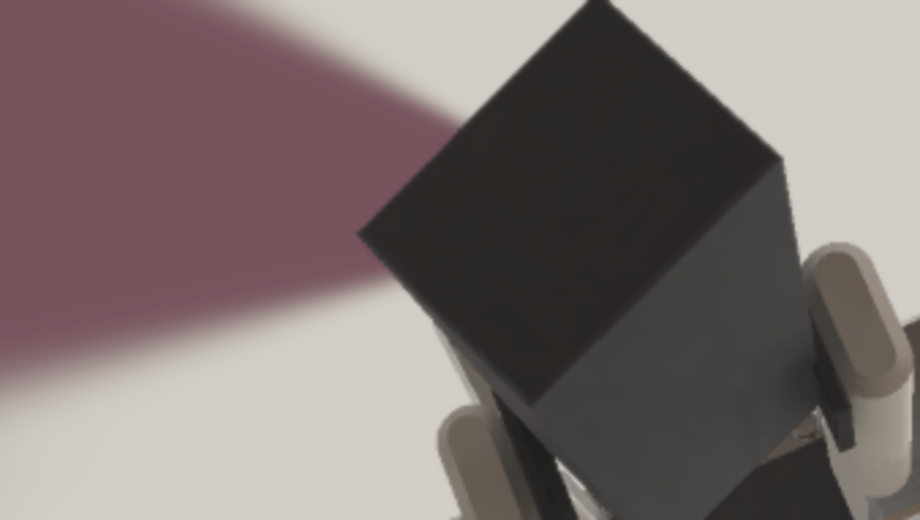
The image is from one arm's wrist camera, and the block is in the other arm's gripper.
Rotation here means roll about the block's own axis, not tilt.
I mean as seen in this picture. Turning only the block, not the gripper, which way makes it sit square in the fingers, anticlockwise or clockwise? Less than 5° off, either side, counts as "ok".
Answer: Clockwise
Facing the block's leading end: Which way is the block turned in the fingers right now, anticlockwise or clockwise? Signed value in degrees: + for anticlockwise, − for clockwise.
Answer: 22.2
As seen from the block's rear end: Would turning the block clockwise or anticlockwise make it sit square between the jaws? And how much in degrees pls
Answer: Anticlockwise, 22.2°
